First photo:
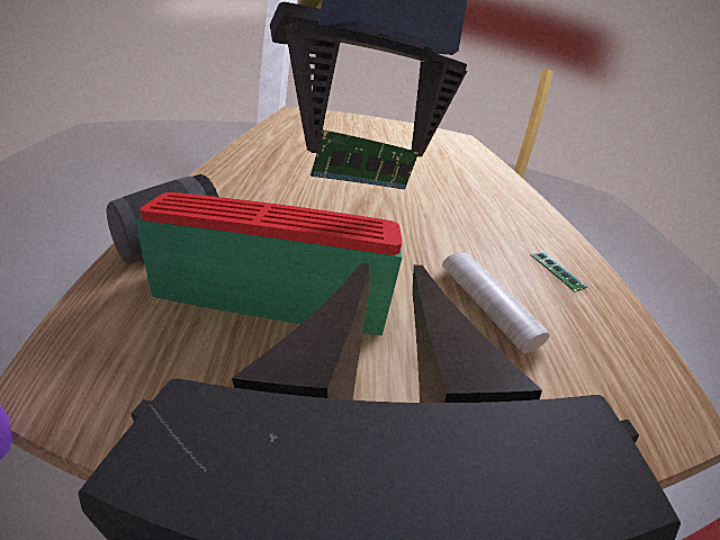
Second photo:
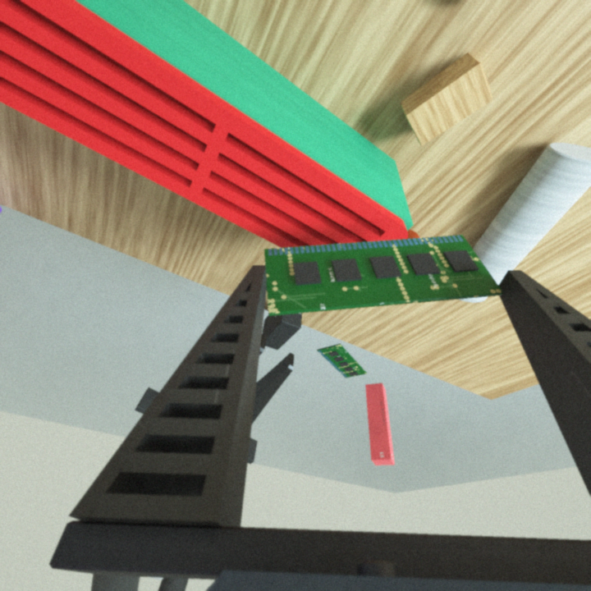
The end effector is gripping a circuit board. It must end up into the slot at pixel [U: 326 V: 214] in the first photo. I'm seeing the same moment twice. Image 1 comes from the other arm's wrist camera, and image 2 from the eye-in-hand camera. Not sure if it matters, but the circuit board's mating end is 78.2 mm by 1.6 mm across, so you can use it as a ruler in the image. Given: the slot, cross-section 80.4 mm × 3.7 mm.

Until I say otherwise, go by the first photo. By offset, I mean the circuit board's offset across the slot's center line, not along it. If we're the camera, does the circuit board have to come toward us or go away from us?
toward us
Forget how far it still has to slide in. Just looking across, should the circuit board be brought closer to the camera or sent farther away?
closer
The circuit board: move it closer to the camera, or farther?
Closer
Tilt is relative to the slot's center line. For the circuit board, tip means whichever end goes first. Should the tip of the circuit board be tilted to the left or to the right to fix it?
The tip should be tilted to the right.
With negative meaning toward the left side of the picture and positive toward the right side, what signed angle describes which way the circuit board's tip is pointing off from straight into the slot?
-9°
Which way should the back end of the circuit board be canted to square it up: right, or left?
It should be canted left.
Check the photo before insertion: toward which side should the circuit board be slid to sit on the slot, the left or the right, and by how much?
The left, 21.4 mm
